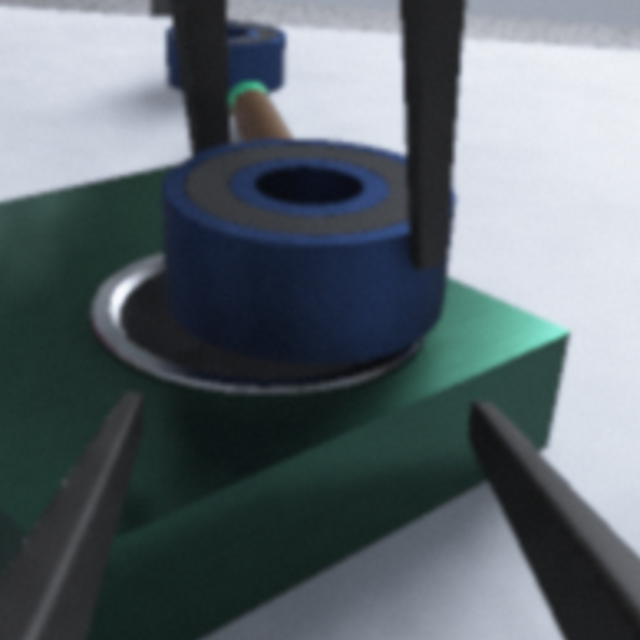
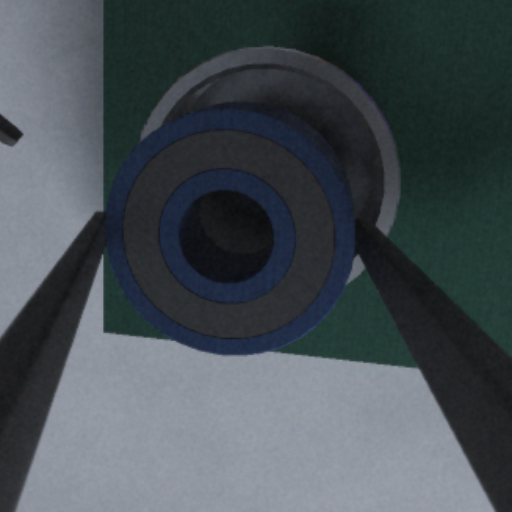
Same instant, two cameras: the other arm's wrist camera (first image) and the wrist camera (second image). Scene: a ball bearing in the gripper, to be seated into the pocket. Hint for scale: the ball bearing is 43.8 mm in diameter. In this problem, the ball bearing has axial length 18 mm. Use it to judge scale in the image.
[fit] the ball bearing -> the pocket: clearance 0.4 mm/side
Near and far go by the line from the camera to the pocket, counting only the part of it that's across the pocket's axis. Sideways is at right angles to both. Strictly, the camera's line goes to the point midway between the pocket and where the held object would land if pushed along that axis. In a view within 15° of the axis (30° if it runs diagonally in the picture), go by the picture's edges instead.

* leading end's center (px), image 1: (304, 293)
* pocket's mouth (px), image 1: (260, 305)
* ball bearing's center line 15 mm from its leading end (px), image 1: (308, 204)
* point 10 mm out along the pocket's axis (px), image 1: (262, 246)
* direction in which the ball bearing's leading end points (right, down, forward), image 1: [-0.03, 0.86, 0.51]
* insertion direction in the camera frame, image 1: [-0.04, 0.87, 0.49]
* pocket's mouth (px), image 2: (263, 184)
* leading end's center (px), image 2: (240, 213)
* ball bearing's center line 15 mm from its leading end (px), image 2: (228, 232)
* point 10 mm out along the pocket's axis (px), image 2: (257, 195)
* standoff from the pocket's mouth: 1.9 mm
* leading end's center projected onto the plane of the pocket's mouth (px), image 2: (242, 210)
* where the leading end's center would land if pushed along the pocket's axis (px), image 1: (304, 304)

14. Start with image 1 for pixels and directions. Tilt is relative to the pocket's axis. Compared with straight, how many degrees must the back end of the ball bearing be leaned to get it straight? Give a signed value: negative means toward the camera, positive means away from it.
+2°

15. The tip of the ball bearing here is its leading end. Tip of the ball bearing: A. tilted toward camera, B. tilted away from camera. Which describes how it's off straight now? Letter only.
B

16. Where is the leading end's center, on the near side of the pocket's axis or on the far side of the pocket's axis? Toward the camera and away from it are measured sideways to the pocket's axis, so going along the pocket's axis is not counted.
far side

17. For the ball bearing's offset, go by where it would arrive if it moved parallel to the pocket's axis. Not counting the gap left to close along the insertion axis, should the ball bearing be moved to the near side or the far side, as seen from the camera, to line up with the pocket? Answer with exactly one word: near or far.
near
